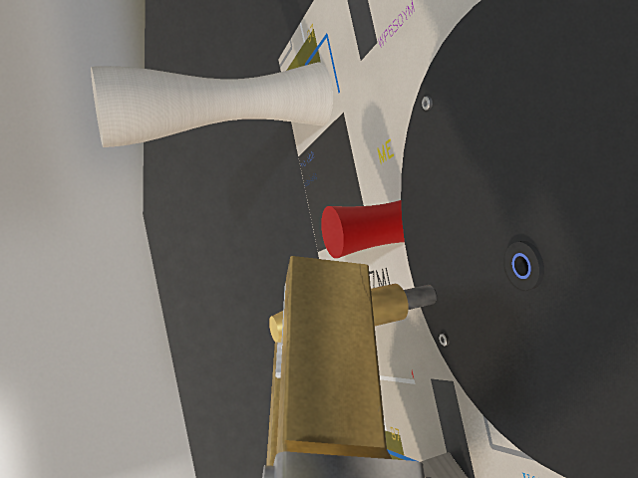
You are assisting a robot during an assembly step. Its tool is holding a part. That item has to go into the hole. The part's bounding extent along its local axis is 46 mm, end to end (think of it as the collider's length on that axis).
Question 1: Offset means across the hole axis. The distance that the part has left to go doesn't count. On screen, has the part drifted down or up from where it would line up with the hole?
Down
